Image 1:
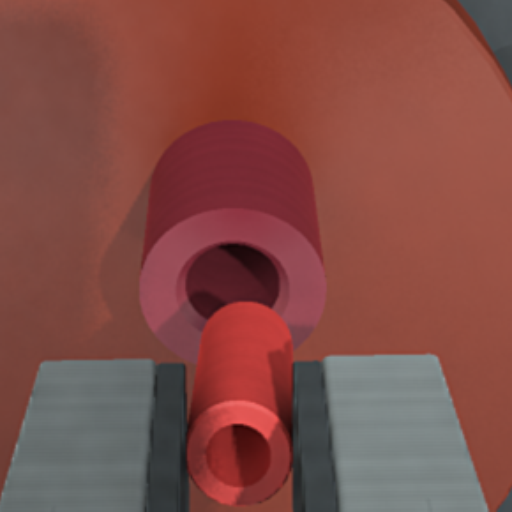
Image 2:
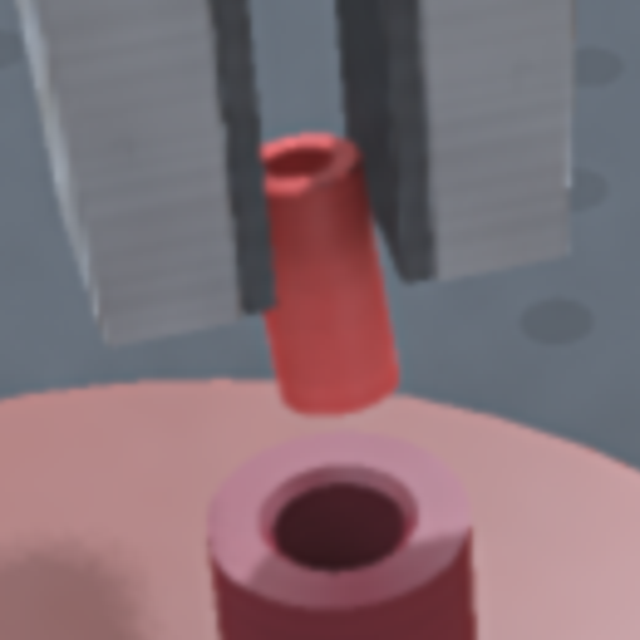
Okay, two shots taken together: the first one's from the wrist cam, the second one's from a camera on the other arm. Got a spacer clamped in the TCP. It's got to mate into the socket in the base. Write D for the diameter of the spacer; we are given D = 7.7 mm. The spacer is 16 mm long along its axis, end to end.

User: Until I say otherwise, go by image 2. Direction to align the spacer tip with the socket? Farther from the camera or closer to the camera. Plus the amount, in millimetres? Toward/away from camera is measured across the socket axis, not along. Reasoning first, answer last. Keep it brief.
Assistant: Image 2: tip at [339, 385], socket at [338, 517]
Image 1: tip at [246, 346], socket at [232, 291]
Let g be the gap along the axis, d the offset away from image 2's camera, and s the offset to the right in image 2
s ≈ 0.8 mm
In image 2 it looks 8.3 mm out along the axis: 0.75 g + 0.67 d = 8.3
In image 1 it looks 4.3 mm out along the axis: 0.59 g - 0.8 d + 0.15 s = 4.3
Solving: g = 9.5 mm, d = 1.8 mm
So: Closer, 1.8 mm
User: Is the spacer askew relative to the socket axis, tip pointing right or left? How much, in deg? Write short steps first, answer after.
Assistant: Tip at [339, 385]
10 mm back along its center line: [314, 246]
If it were straight, that would be at [329, 261]
The difference has a component of 14.0 px left
At about 16.19 px/mm, that's 14.0 / 16.19 = 0.9 mm
Its back end leans asin(0.9 / 10) = 5° that way, so its tip points right
So: Right, 5°
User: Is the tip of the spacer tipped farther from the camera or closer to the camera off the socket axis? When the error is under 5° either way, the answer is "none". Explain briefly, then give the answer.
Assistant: Tip at [339, 385]
10 mm back along its center line: [314, 246]
If it were straight, that would be at [329, 261]
The difference has a component of 19.2 px farther from the camera
At about 9.98 px/mm, that's 19.2 / 9.98 = 1.9 mm
Its back end leans asin(1.9 / 10) = 11° that way, so its tip points closer to the camera
So: Closer
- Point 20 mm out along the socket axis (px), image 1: [234, 457]
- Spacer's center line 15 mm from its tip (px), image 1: [239, 448]
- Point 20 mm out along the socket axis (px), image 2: [317, 275]
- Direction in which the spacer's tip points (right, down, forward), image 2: [0.12, 0.84, 0.53]
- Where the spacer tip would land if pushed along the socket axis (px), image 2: [349, 498]
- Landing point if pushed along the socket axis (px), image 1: [244, 275]
